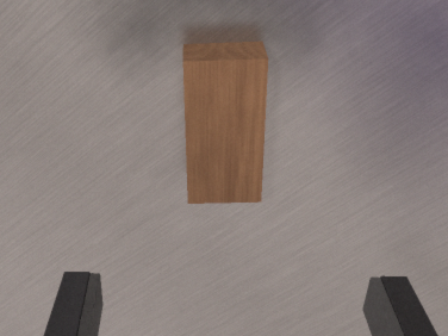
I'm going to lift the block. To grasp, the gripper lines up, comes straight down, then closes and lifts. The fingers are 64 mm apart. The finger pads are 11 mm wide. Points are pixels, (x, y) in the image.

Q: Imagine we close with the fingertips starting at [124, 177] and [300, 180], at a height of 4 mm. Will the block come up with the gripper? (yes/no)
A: yes
